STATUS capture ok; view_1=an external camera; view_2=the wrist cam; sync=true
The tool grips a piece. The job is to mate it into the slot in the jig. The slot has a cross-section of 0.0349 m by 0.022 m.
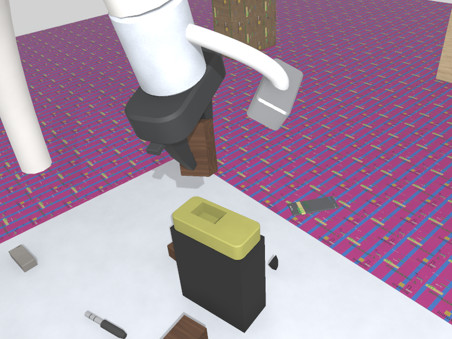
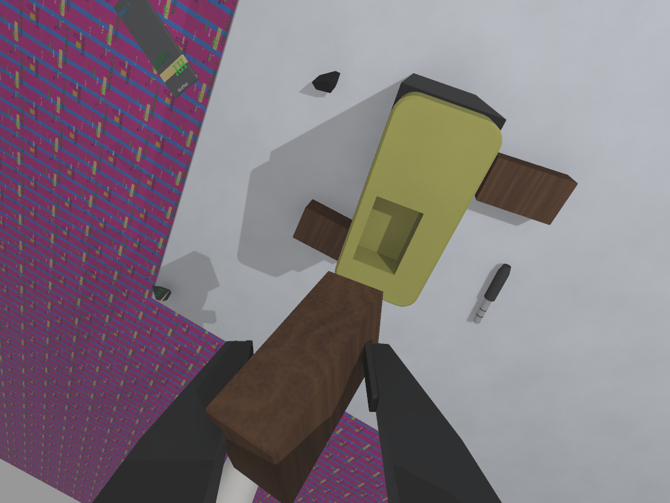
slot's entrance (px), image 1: (208, 212)
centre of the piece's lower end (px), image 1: (199, 173)
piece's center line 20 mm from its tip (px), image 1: (197, 155)
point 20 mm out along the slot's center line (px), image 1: (206, 198)
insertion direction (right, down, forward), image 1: [0.06, 0.82, 0.57]
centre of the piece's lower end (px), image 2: (354, 313)
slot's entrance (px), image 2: (386, 237)
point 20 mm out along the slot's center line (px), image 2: (380, 258)
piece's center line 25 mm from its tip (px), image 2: (317, 367)
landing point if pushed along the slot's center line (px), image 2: (373, 251)
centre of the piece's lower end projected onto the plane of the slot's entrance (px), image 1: (203, 208)
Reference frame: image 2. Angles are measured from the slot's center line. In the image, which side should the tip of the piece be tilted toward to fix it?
Left
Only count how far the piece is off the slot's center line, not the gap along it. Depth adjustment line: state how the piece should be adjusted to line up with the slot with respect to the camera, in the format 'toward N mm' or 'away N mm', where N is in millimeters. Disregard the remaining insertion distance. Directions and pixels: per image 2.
toward 8.6 mm
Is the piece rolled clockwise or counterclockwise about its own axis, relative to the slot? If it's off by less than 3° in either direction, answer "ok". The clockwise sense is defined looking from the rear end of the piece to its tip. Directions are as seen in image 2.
counterclockwise
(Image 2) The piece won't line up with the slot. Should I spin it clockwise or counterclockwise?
Spin it 14° clockwise.
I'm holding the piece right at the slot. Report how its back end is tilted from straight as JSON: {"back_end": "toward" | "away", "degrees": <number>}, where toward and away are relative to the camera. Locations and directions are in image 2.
{"back_end": "away", "degrees": 11}
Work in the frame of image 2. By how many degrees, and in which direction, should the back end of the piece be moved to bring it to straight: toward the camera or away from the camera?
11°, toward the camera
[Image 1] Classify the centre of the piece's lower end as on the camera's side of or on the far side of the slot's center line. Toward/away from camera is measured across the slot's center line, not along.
far side
